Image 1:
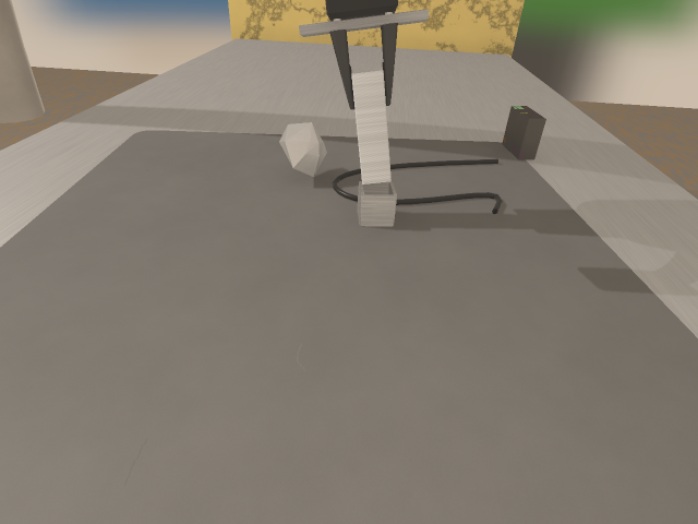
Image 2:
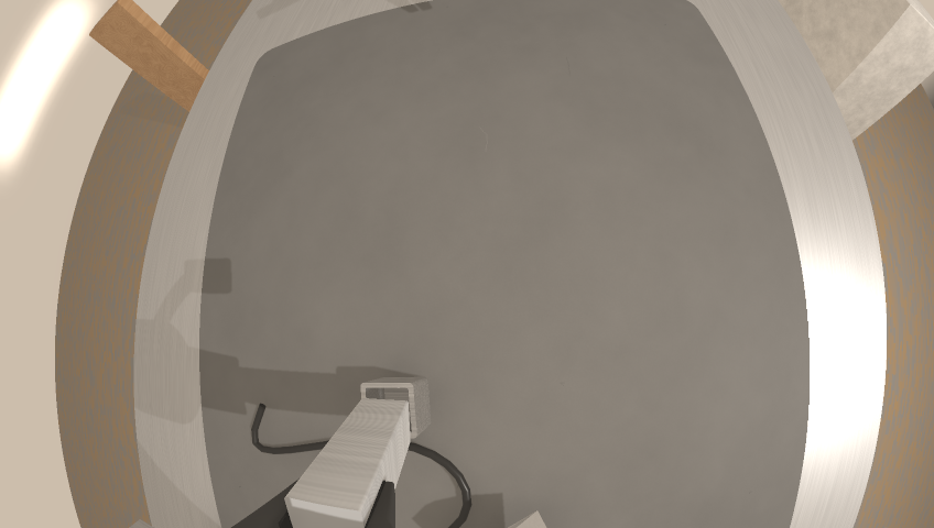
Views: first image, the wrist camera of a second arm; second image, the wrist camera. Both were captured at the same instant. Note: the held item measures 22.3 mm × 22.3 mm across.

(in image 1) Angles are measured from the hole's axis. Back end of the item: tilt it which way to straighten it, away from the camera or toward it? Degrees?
Toward the camera, 12°
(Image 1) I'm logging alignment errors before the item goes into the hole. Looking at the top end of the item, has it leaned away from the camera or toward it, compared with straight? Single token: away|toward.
away
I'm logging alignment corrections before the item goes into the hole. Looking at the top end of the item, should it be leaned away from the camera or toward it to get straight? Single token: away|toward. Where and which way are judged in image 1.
toward
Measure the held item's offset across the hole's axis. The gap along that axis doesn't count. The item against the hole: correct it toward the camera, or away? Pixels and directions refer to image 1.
toward the camera
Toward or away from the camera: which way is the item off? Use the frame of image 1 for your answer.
Away from the camera
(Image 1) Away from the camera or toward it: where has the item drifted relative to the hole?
Away from it
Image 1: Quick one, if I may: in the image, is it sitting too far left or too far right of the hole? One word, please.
left
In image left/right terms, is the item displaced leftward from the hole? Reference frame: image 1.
Yes
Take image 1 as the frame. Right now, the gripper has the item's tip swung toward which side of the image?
Right
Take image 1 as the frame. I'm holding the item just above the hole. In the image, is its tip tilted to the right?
Yes
